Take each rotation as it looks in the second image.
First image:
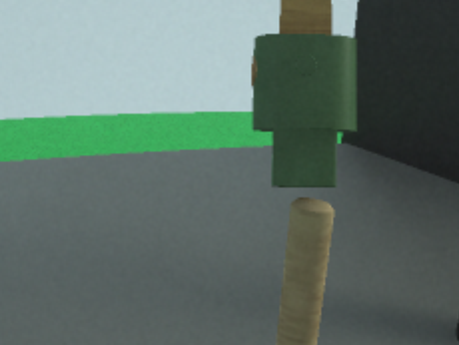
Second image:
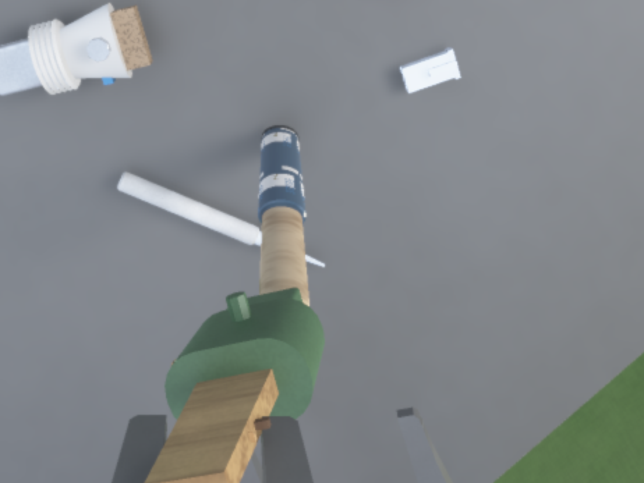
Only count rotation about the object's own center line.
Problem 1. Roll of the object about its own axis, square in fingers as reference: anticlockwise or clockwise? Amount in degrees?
17 degrees anticlockwise
